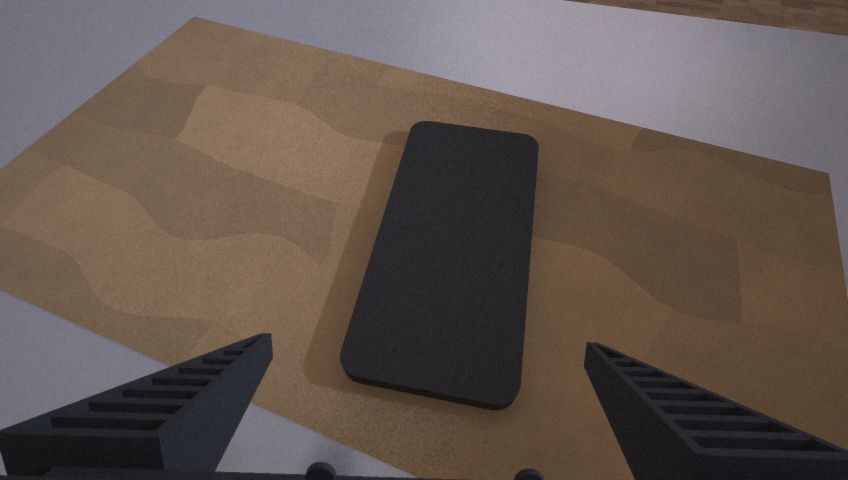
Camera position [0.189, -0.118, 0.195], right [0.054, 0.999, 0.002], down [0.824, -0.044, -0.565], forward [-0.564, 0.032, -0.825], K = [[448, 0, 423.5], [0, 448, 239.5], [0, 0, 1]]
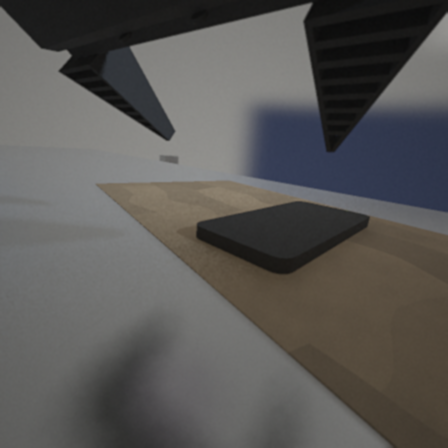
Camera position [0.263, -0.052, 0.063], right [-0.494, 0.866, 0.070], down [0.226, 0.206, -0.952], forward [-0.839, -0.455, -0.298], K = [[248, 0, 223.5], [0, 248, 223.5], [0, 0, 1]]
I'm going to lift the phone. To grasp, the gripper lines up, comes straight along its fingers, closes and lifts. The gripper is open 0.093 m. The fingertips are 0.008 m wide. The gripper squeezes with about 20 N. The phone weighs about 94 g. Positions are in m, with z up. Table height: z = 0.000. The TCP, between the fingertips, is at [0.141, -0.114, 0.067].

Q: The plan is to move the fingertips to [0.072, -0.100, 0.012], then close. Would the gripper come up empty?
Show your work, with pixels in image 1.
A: Open fingertips: [352, 249] and [543, 254]
Their height above the table: 0.012 m
Way in: clear.
The fingers overlap it by 0.001 m from their tips.
They meet a corner or a slope.
That's too steep for friction to hold.
Answer: Yes.
